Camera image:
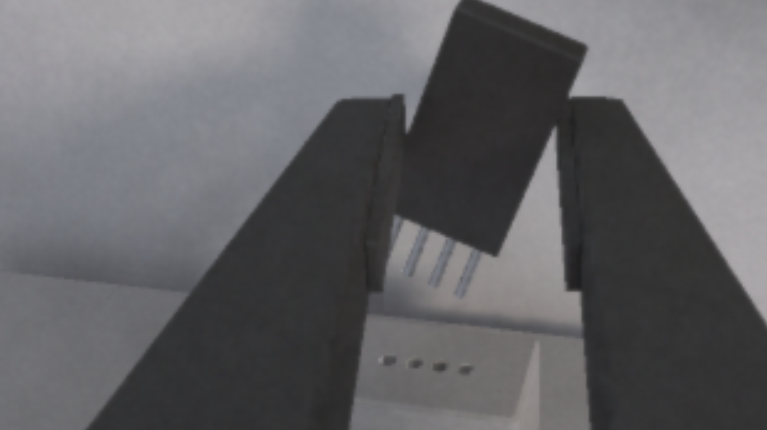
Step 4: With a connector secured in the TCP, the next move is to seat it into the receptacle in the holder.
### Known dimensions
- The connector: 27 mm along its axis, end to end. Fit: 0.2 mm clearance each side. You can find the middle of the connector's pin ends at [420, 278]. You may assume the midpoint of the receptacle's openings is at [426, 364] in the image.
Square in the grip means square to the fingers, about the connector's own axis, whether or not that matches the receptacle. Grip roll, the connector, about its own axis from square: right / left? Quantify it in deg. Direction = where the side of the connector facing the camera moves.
left, 12°

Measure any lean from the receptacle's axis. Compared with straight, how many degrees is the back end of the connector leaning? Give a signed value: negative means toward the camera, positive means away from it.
-3°

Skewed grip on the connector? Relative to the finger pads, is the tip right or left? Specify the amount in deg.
left, 20°

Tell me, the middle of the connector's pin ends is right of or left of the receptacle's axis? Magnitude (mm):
0 mm

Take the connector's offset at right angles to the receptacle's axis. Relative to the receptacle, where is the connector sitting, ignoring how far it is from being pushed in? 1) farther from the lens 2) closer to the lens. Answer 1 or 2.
2

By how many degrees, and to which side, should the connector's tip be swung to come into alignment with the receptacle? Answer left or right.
20 degrees, right

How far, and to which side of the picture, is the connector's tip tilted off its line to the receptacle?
20° to the left
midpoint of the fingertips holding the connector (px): [480, 115]
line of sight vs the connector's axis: 54°
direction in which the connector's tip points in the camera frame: [-0.35, 0.82, 0.45]
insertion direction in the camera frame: [0.00, 0.89, 0.47]
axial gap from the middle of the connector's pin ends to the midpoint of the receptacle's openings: 11 mm
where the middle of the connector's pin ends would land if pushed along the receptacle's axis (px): [425, 376]
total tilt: 20°
